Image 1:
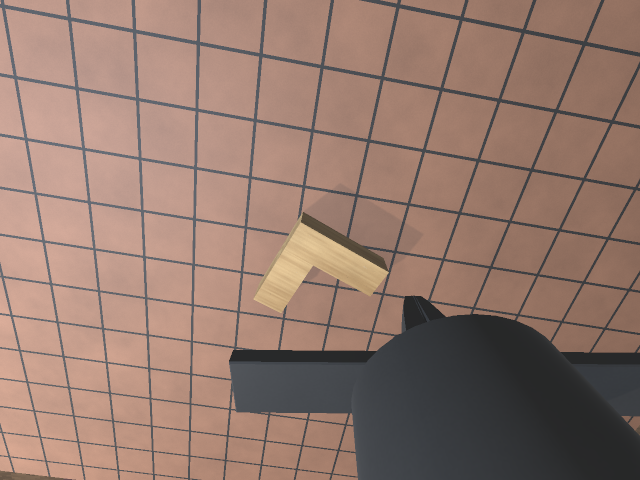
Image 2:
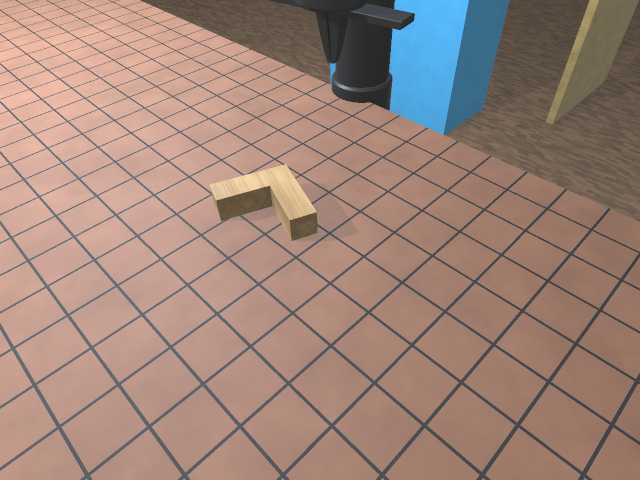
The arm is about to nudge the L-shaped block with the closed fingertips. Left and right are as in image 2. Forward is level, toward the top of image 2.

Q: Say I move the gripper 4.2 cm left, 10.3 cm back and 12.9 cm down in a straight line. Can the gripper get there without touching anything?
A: Yes.
